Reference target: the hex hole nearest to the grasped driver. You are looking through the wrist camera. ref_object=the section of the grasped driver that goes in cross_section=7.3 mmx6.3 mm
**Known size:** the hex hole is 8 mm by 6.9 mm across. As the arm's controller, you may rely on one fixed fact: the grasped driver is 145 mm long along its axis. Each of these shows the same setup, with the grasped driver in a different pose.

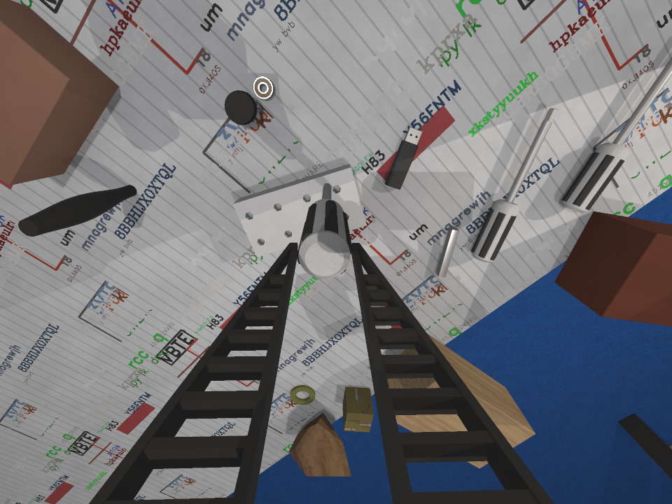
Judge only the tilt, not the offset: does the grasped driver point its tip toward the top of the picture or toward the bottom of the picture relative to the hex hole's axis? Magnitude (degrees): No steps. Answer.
0°
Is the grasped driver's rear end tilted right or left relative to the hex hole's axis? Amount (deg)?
0°
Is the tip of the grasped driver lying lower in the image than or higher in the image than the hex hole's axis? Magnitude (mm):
Higher, 3.4 mm
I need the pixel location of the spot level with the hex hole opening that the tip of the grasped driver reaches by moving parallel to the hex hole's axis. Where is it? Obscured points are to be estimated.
[327, 185]

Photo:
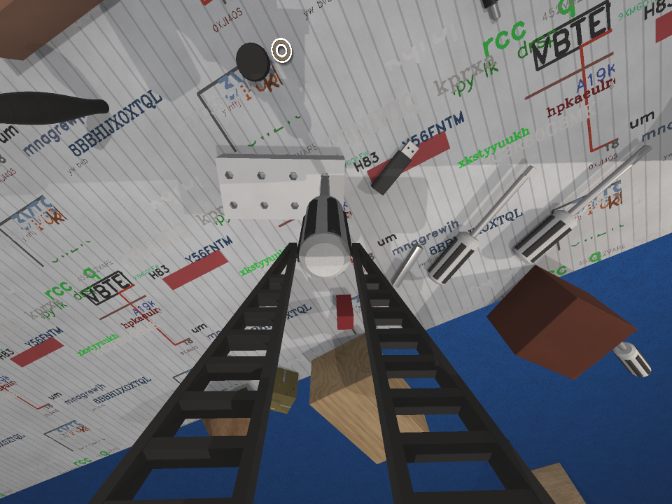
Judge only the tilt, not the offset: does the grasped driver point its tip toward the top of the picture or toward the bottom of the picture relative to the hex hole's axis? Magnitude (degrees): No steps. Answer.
0°
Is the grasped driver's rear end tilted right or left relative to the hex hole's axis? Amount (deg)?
0°
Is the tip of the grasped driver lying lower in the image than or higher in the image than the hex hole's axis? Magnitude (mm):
0.0 mm
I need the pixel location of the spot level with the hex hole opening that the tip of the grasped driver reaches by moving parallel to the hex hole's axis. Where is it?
[325, 176]

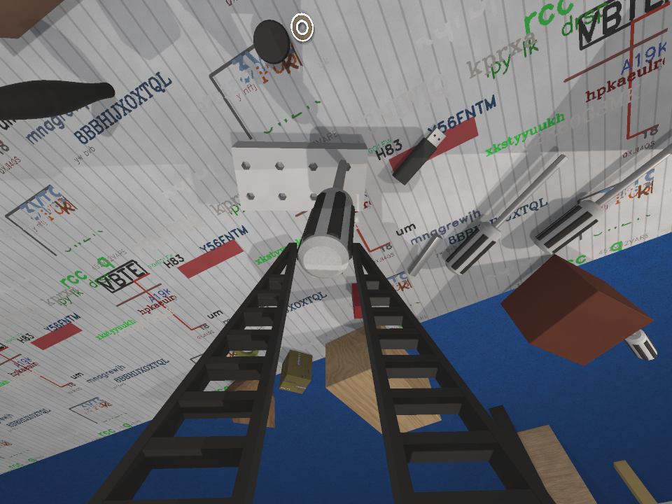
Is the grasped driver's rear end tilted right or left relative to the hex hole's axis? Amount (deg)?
Left, 6°
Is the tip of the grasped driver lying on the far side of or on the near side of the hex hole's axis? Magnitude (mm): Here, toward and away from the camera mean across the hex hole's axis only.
Near side, 4.1 mm
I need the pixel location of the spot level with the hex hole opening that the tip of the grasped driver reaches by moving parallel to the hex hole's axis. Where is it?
[342, 163]

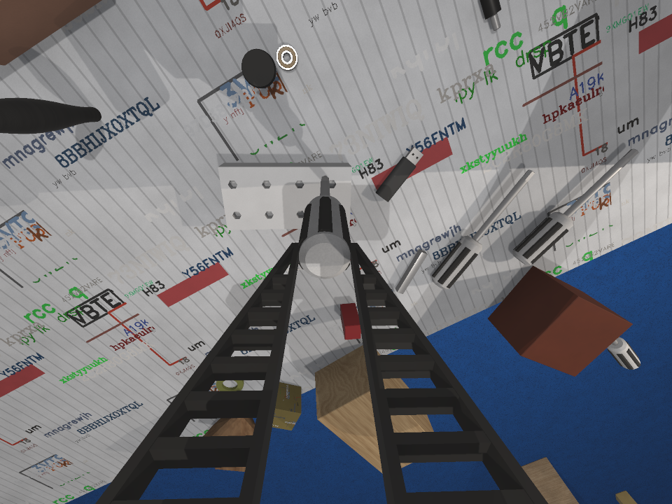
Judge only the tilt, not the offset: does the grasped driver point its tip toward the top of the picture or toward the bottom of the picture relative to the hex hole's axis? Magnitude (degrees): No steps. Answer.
Up, 1°
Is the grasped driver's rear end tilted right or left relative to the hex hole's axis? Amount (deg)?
Left, 4°
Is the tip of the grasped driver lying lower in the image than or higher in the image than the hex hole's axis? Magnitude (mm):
Higher, 4.9 mm
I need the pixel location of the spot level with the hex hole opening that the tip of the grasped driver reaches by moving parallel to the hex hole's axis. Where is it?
[324, 178]

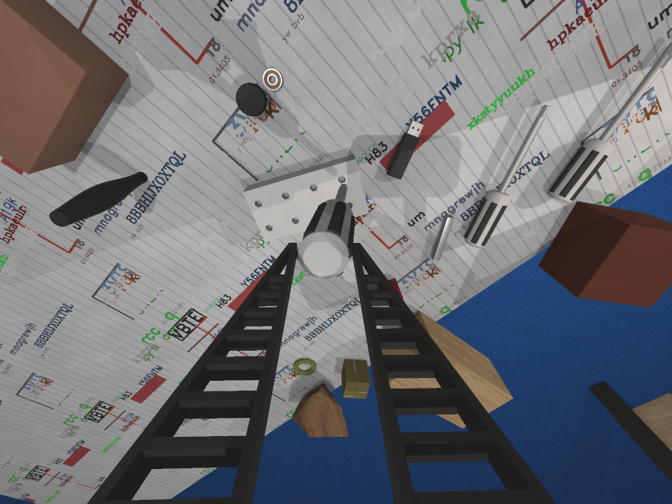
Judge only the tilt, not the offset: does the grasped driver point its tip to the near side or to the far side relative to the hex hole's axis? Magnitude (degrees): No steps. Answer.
Far side, 7°
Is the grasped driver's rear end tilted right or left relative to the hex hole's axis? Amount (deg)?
Left, 6°
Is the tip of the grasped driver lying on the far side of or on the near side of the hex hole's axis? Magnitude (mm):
Far side, 0.1 mm
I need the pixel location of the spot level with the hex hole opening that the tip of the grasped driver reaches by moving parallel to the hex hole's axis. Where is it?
[341, 179]

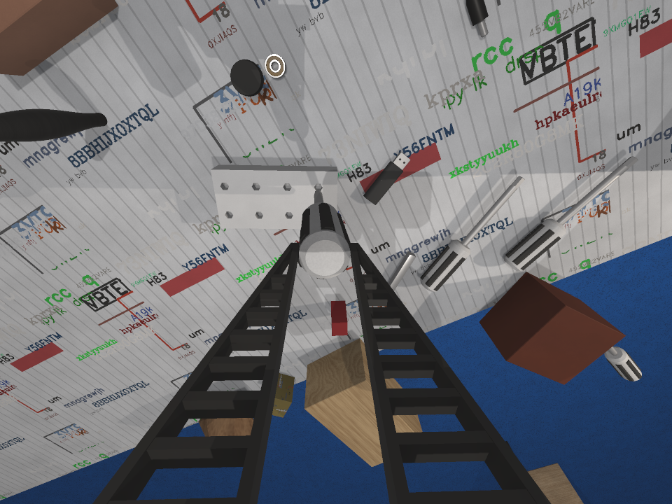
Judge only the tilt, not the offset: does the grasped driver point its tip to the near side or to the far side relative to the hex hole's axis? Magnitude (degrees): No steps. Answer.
Far side, 6°
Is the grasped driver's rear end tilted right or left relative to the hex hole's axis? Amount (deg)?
Right, 2°
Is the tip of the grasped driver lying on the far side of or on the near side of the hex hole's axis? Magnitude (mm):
Far side, 2.3 mm
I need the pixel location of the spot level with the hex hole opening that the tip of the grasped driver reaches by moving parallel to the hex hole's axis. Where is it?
[318, 190]
